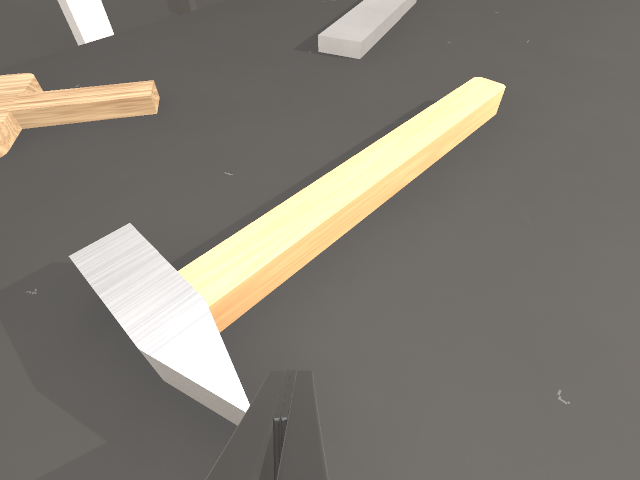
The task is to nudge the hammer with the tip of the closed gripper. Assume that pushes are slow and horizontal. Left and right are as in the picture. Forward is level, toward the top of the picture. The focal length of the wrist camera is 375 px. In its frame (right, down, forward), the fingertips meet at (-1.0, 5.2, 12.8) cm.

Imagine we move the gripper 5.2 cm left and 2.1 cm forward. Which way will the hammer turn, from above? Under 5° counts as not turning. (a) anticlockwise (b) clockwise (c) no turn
b

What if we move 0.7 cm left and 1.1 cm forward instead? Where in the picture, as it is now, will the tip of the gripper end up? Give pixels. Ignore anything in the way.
(272, 361)
